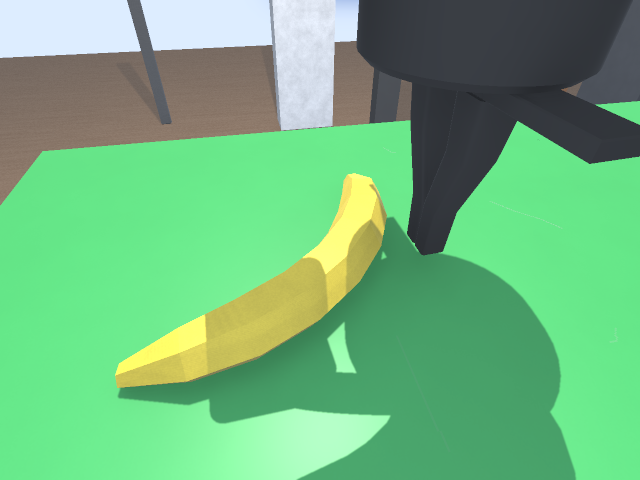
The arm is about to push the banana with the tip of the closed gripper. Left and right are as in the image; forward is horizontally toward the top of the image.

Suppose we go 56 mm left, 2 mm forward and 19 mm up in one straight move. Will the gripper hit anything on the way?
Yes.
